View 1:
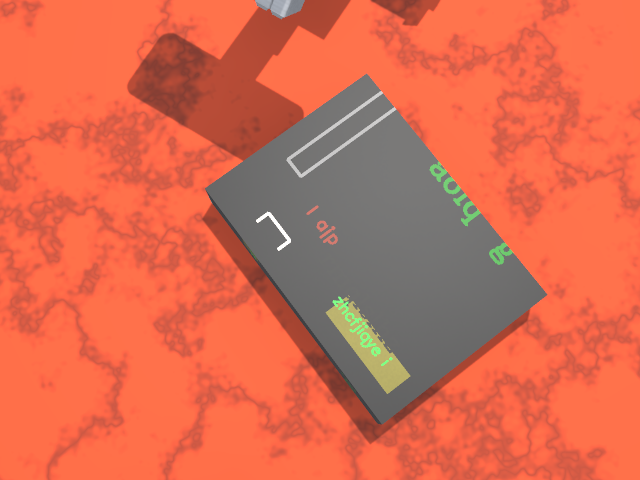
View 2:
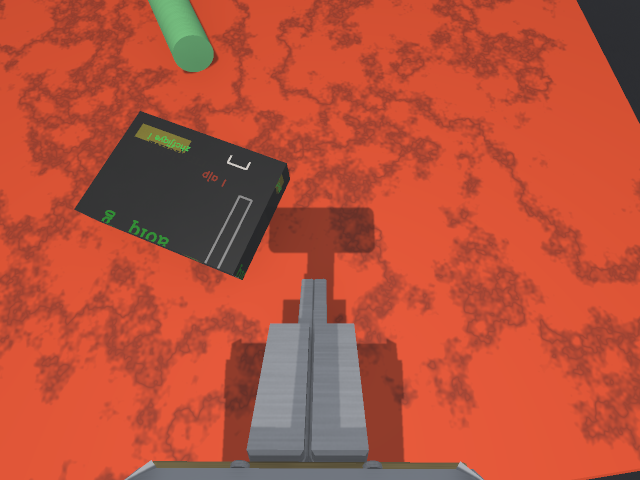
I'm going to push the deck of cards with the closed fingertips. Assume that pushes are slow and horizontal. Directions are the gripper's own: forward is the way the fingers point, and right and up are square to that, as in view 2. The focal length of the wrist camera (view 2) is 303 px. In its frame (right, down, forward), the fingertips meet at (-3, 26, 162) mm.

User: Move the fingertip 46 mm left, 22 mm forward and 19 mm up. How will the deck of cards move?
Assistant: It slides along with almost no turn.

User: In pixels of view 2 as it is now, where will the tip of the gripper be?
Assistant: (232, 237)

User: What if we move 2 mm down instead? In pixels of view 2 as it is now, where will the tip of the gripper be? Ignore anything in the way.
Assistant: (314, 291)

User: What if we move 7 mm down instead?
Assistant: (314, 298)
